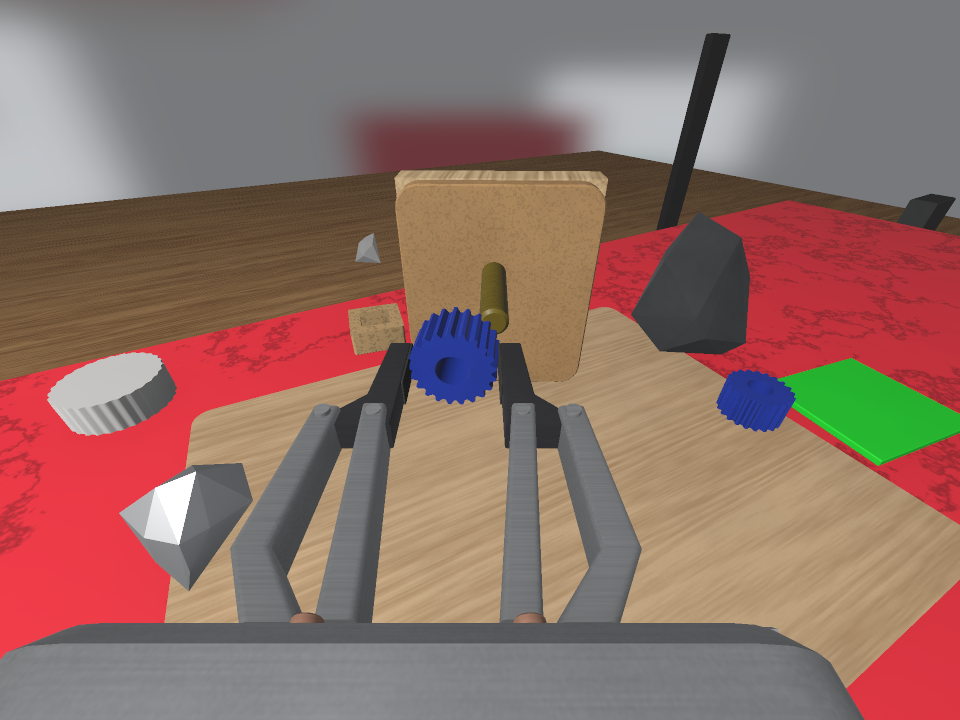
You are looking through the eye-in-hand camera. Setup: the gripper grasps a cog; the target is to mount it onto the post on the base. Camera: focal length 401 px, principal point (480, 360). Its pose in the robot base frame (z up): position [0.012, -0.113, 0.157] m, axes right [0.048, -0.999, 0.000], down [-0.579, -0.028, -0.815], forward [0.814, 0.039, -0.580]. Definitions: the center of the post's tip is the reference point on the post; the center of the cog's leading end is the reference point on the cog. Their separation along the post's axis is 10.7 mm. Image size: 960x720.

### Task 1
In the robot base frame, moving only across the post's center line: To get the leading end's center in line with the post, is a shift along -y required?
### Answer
Yes
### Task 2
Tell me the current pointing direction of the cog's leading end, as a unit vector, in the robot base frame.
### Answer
[1.00, -0.04, 0.01]
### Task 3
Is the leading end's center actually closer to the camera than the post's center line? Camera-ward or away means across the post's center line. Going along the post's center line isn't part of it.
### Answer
No
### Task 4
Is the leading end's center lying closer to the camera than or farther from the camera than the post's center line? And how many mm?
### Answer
Farther, 3.9 mm
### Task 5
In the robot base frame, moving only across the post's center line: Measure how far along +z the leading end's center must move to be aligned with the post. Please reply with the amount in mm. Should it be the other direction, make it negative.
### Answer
3.1
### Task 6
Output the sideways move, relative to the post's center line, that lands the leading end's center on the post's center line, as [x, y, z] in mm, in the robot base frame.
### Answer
[0.3, -14.0, 3.1]
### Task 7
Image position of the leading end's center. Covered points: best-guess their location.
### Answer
(458, 343)
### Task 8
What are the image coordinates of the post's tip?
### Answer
(494, 323)
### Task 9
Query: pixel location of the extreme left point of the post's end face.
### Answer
(482, 322)
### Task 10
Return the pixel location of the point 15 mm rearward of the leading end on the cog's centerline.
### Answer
(453, 366)
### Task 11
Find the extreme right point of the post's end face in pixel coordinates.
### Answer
(505, 324)
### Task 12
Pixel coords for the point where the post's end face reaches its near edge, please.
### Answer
(494, 313)
